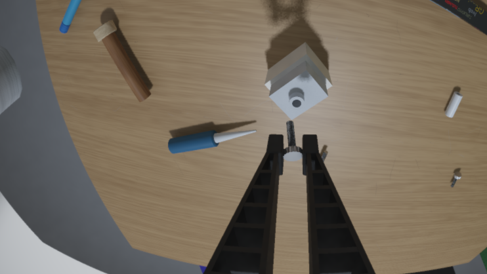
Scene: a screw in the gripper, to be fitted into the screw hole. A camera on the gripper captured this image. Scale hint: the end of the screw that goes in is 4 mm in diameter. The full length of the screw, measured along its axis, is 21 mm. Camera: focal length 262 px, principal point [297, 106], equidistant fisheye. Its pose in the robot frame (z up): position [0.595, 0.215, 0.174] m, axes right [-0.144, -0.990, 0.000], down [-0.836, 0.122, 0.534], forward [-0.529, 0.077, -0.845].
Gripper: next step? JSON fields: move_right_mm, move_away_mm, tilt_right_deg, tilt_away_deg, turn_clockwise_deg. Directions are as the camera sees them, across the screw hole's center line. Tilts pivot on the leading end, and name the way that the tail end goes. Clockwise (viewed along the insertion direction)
{"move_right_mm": 3.6, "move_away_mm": 0.3, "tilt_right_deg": -6, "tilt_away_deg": -17, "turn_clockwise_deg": 0}
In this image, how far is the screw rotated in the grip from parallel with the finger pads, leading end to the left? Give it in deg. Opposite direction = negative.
5
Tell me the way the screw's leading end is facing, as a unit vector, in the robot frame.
[0.30, 0.05, -0.95]
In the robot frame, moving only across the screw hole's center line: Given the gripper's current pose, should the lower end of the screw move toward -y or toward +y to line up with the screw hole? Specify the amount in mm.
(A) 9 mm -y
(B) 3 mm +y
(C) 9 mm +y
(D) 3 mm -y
D
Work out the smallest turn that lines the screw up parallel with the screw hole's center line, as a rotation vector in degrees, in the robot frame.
[-3, 18, 0]
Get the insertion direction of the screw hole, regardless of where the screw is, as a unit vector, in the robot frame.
[0.00, 0.00, -1.00]
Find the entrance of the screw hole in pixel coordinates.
[296, 103]
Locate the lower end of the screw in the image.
[289, 122]
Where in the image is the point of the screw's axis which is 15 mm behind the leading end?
[292, 146]
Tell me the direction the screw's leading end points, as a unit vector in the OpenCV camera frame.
[-0.09, -0.76, 0.65]
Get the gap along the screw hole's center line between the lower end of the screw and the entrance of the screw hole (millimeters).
20
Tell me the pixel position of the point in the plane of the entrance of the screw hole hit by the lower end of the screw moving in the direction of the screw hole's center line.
[290, 103]
